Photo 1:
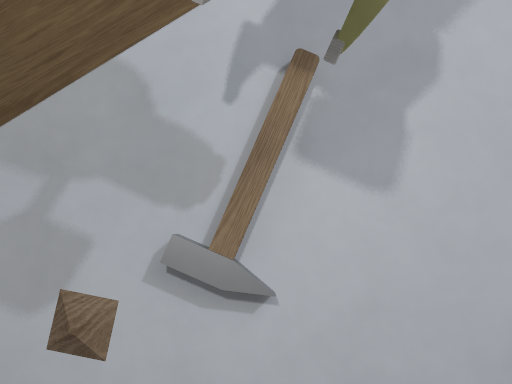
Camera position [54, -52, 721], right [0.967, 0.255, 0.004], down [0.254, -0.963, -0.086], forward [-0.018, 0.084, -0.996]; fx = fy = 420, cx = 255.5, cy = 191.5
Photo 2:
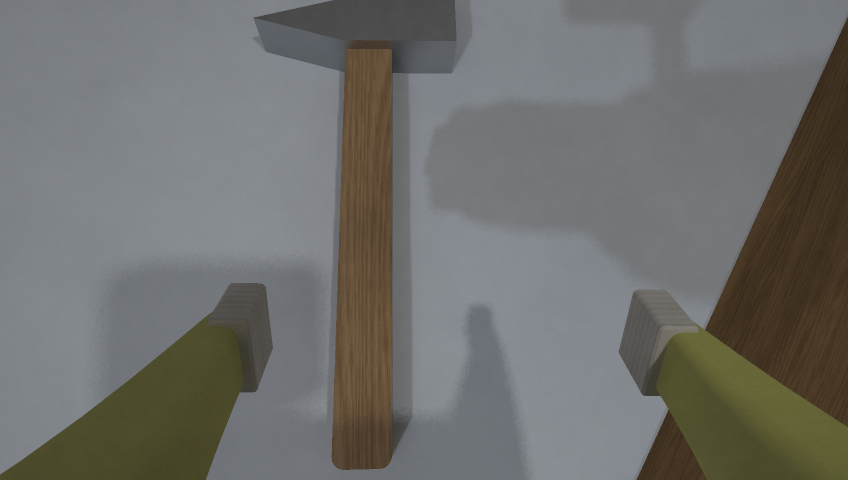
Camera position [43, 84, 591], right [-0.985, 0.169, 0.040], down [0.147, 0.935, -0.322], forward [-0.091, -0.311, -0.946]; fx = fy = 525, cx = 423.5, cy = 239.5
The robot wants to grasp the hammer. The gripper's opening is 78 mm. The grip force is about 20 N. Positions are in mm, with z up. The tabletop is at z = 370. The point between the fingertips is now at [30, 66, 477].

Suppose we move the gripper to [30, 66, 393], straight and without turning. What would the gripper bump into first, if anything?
Nothing

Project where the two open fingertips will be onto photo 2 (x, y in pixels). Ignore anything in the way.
[324, 358] and [534, 361]

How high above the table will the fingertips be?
23 mm

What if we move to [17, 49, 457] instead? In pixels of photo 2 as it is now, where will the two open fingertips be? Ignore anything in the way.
[332, 260] and [623, 265]

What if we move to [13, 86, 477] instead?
[362, 400] and [730, 403]

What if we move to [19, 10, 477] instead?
[297, 91] and [602, 99]

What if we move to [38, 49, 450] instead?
[258, 279] and [540, 284]

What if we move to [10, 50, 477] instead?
[351, 235] and [684, 242]
